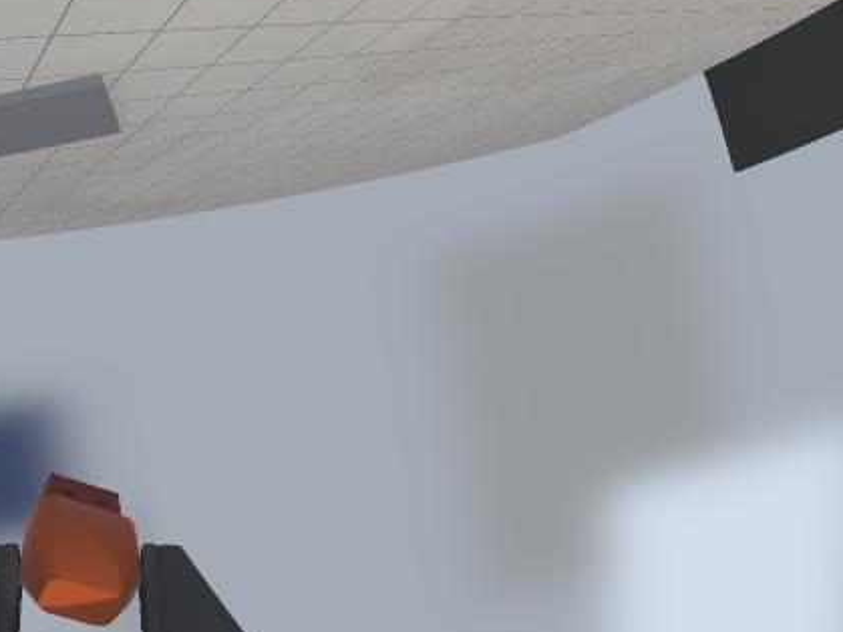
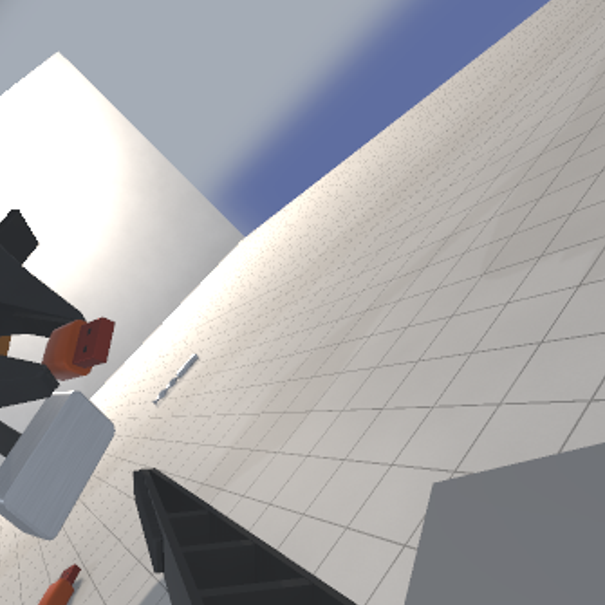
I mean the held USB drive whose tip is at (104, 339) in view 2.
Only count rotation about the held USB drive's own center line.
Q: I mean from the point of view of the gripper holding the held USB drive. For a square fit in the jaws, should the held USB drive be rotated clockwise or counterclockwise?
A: Counterclockwise
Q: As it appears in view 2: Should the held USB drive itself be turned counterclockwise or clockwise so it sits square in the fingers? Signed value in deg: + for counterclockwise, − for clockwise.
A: -21
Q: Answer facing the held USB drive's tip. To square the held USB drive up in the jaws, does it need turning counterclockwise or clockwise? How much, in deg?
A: Clockwise, 21 degrees
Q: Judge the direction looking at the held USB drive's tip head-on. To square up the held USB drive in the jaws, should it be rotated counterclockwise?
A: No
